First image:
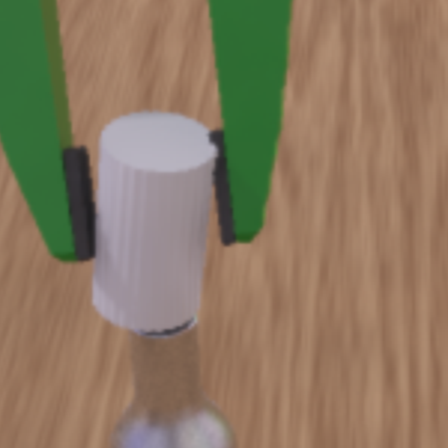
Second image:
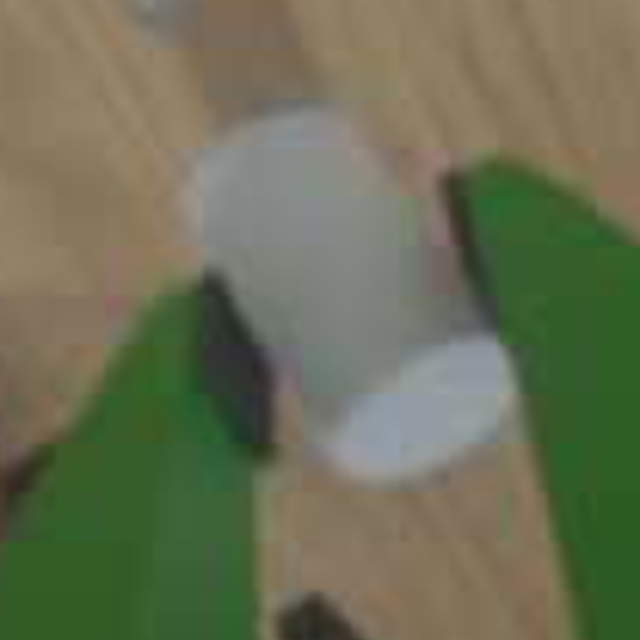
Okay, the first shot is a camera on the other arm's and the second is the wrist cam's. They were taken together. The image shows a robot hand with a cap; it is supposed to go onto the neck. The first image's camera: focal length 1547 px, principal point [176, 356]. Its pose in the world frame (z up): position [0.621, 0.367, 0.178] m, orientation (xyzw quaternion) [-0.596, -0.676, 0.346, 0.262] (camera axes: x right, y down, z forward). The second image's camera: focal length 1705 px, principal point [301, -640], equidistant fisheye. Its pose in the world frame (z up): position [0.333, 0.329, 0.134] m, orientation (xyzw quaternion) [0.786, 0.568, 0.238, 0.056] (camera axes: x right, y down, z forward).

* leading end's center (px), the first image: [146, 298]
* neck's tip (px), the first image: [162, 315]
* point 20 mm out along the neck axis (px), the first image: [152, 200]
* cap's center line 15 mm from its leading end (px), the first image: [153, 213]
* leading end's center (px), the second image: [272, 177]
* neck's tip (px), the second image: [284, 140]
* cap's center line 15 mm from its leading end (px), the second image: [356, 303]
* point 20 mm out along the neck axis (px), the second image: [366, 322]
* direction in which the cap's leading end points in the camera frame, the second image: [-0.43, -0.30, 0.85]
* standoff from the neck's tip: 3.0 mm
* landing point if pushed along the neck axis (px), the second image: [261, 151]
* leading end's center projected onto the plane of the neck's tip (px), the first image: [147, 315]

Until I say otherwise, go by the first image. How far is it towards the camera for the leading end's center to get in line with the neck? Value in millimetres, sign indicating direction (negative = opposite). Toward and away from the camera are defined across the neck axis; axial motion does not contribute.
0.2

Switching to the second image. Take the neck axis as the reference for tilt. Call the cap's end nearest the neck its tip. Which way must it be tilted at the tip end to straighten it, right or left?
right
